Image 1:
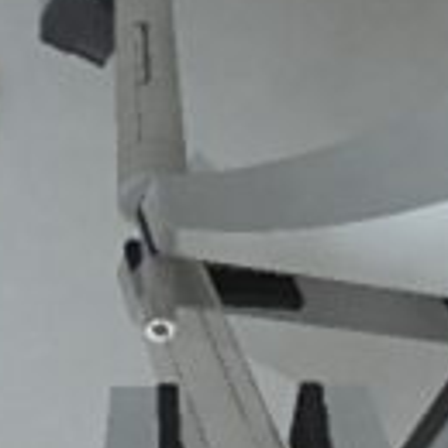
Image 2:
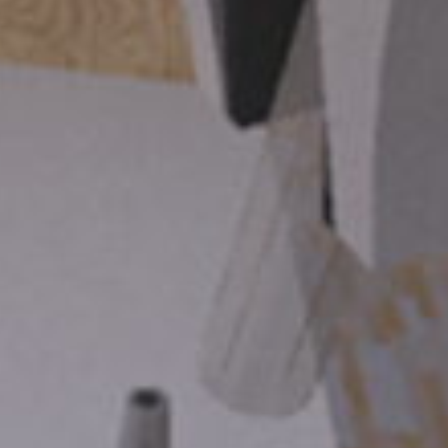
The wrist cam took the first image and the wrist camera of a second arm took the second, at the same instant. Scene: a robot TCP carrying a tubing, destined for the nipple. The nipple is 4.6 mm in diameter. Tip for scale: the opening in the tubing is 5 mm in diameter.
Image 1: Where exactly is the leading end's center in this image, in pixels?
[166, 282]
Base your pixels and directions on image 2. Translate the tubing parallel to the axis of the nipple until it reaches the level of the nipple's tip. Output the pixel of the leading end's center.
[253, 384]
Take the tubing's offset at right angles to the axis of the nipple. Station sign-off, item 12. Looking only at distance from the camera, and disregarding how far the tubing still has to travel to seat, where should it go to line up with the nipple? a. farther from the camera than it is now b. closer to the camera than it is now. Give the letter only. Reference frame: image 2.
b
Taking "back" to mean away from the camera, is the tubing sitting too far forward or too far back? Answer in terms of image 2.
too far back
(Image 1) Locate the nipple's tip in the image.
[160, 330]
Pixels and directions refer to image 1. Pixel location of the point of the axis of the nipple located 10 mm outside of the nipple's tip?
[163, 385]
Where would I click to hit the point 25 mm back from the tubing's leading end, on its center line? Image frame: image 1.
[222, 423]
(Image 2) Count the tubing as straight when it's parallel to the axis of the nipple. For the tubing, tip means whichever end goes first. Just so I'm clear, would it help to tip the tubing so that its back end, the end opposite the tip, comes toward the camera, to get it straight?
No
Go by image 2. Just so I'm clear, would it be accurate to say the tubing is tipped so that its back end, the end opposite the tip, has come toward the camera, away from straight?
Yes
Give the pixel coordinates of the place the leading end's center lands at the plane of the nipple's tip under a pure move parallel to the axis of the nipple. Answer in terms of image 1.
[166, 277]
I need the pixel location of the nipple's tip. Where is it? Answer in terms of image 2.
[148, 399]
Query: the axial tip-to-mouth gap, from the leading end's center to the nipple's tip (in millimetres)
1 mm
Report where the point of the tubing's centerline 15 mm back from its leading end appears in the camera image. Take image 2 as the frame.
[306, 234]
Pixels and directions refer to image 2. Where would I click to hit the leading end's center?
[254, 374]
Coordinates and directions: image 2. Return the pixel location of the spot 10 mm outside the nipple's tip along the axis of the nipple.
[158, 295]
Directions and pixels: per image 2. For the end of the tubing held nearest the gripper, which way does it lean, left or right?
right
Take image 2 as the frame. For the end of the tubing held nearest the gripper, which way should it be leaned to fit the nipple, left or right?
left
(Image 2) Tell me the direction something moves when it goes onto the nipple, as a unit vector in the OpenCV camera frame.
[0.00, 0.76, 0.65]
